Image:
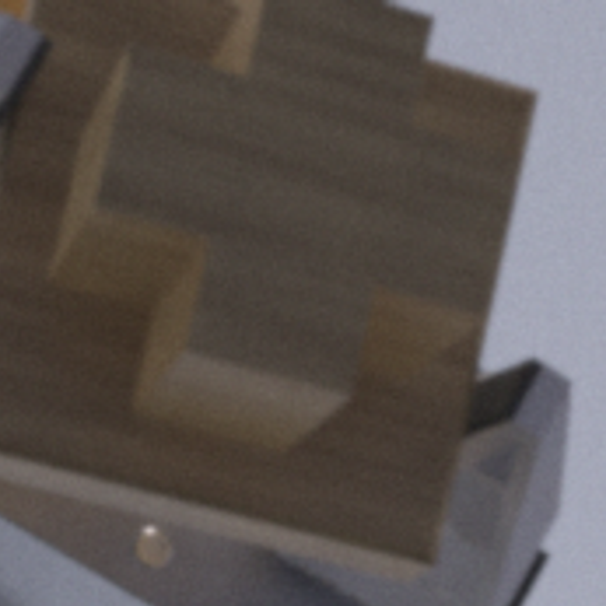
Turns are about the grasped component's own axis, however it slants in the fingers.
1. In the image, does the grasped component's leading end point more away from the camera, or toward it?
Toward
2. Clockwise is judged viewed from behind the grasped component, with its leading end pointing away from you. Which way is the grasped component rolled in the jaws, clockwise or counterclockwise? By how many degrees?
17° clockwise
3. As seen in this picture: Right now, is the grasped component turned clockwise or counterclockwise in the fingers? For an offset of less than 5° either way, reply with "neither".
Counterclockwise
